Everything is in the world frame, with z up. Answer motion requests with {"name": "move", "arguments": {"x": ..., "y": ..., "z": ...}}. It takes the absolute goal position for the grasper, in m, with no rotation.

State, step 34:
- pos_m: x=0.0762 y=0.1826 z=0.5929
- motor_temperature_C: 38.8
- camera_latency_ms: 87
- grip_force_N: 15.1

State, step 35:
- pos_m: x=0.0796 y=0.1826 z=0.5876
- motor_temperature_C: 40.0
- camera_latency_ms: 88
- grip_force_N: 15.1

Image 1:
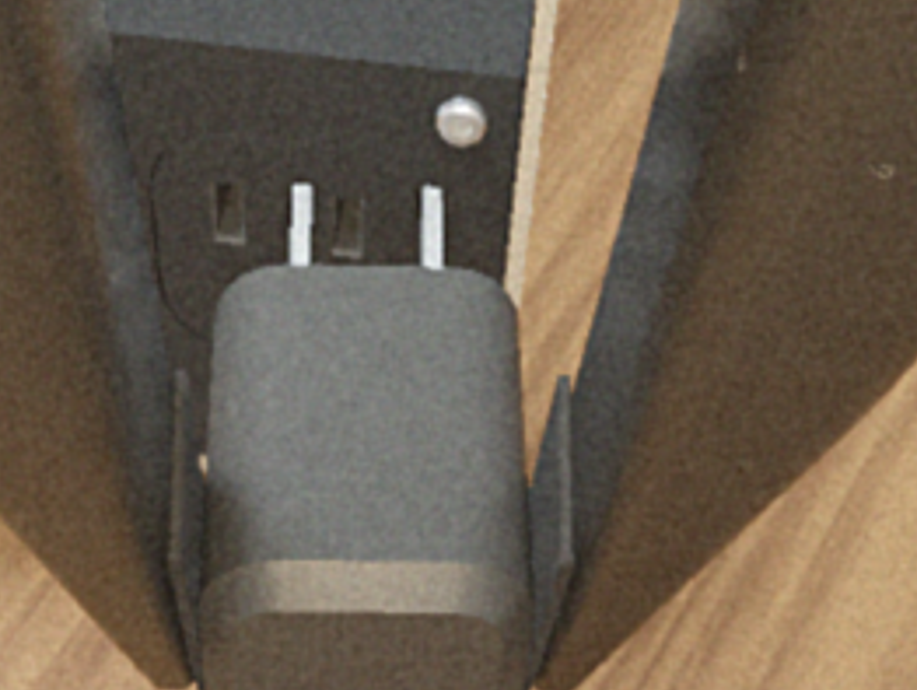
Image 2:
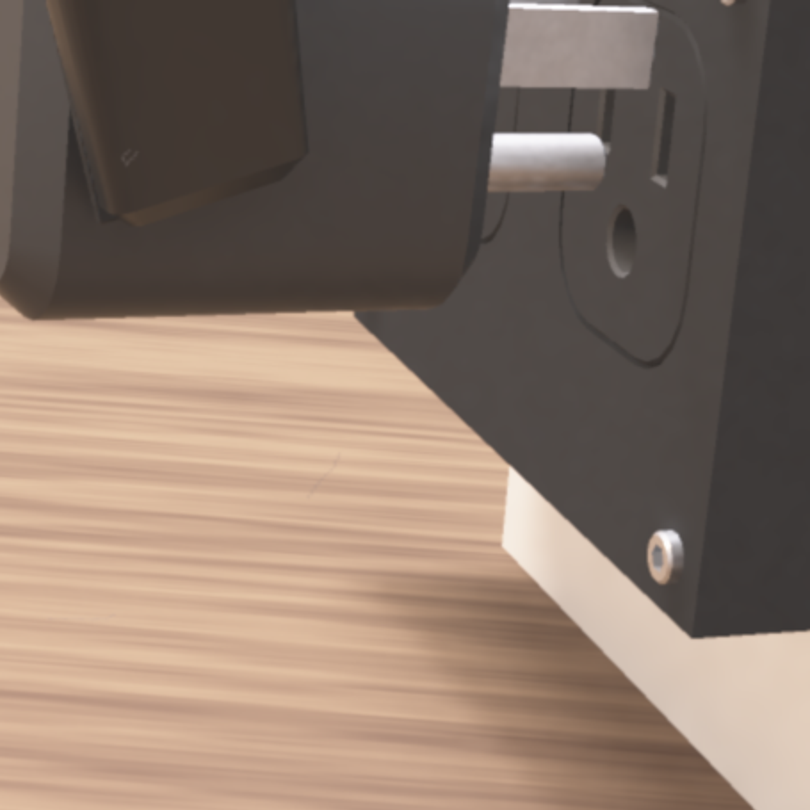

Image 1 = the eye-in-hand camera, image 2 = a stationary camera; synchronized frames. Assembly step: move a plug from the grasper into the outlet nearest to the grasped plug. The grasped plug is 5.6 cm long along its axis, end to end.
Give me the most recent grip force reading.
15.1 N
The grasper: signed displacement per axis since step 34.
x=0.0034 y=0.0000 z=-0.0053
